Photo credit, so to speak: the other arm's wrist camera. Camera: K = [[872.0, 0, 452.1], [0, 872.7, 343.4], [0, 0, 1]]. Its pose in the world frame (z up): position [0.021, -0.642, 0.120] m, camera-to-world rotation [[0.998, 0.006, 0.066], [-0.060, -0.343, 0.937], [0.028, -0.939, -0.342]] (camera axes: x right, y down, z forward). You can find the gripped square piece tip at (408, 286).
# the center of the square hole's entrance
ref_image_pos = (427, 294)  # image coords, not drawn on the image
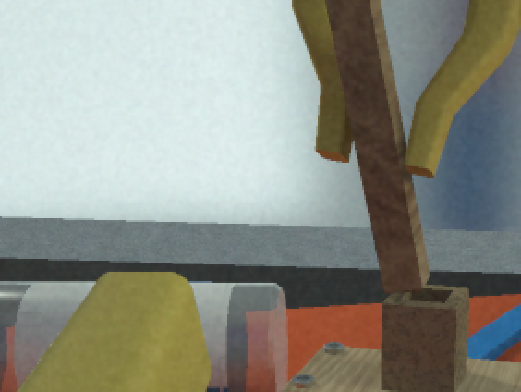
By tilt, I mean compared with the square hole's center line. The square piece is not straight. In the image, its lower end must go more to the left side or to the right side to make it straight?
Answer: left
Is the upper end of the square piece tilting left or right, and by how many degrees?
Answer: Left, 11 degrees
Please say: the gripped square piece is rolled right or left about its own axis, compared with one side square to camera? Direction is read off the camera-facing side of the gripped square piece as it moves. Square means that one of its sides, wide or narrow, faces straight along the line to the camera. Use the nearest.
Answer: left
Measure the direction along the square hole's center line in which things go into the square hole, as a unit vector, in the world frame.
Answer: [0.00, 0.00, -1.00]
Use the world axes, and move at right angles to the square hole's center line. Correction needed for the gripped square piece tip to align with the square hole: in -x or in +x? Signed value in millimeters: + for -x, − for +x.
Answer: -5.7
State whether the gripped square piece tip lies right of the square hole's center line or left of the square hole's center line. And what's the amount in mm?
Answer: left, 5.6 mm
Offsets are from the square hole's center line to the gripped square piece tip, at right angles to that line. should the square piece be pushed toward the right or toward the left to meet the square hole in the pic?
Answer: toward the right
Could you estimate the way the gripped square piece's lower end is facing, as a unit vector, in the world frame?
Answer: [0.19, 0.03, -0.98]
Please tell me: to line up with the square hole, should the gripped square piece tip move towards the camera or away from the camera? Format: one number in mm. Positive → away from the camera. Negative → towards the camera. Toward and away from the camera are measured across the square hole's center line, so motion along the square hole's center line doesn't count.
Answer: 1.0
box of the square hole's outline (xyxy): [400, 287, 452, 303]
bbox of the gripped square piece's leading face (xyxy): [387, 279, 427, 294]
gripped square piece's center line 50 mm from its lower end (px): (374, 113)
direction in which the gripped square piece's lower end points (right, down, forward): [0.16, 0.91, 0.37]
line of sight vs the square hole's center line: 73 degrees
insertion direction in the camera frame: [-0.03, 0.94, 0.34]
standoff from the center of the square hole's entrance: 2.8 mm
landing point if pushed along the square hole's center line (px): (408, 295)
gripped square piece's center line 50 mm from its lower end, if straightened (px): (410, 110)
